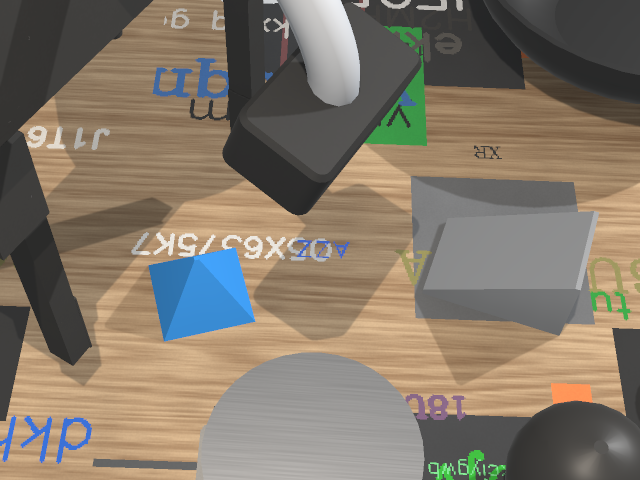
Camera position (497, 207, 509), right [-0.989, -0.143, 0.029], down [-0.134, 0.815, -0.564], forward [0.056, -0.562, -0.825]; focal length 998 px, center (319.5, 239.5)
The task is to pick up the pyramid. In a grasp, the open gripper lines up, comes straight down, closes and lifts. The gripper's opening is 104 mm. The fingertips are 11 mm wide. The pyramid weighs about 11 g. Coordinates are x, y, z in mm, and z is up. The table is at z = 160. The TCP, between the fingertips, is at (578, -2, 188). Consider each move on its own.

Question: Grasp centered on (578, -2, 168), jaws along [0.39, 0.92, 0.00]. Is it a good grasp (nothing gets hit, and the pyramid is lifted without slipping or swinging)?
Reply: No.

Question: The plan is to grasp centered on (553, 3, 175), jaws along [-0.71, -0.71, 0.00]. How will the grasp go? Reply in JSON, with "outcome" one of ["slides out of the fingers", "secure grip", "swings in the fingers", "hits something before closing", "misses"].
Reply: {"outcome": "slides out of the fingers"}
